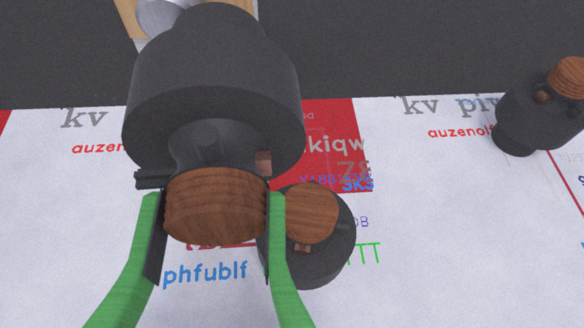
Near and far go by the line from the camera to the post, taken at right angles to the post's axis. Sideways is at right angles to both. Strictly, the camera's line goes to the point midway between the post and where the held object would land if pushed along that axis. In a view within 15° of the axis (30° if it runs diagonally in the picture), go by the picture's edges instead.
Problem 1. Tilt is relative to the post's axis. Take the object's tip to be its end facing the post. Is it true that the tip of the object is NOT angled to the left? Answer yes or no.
no

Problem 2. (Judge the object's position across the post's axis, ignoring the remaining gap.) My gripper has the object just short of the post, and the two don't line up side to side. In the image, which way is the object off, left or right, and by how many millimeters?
Right, 18.3 mm

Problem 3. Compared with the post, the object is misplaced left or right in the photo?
Right
